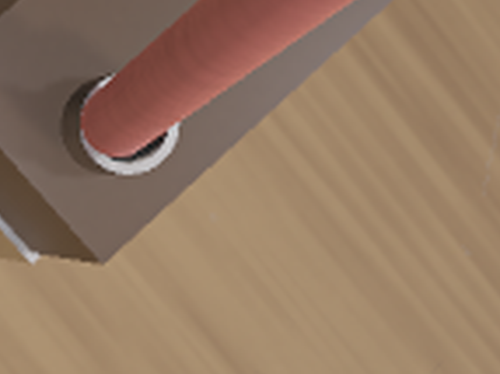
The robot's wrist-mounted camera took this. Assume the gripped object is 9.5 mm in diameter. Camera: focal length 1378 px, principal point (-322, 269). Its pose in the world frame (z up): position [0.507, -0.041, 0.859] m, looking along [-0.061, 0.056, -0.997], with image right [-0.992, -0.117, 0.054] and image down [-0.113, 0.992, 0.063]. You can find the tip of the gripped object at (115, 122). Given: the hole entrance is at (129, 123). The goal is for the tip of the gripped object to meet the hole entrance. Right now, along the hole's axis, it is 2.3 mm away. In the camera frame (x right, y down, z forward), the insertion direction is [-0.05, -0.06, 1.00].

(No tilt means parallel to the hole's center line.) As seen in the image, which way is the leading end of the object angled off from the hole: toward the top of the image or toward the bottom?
bottom
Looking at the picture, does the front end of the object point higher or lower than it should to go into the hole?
lower
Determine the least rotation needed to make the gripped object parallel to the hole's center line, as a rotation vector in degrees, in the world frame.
[-12, -4, 0]
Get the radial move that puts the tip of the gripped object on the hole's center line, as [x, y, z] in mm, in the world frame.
[-2.8, -0.3, 0.0]
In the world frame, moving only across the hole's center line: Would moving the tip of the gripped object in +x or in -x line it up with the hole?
-x
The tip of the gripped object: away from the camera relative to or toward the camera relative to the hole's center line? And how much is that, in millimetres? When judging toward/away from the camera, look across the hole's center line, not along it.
2.8 mm toward
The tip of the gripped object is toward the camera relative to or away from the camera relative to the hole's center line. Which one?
Toward
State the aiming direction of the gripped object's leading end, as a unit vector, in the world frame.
[-0.06, 0.21, -0.98]
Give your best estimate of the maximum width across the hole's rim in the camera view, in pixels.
76
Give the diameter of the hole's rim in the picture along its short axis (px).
73
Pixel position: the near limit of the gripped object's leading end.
(80, 126)
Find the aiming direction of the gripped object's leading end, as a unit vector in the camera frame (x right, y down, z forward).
[-0.02, 0.16, 0.99]
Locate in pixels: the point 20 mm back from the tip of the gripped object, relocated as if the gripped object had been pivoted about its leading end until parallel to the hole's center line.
(177, 115)
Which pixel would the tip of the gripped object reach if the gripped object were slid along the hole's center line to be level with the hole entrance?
(109, 123)
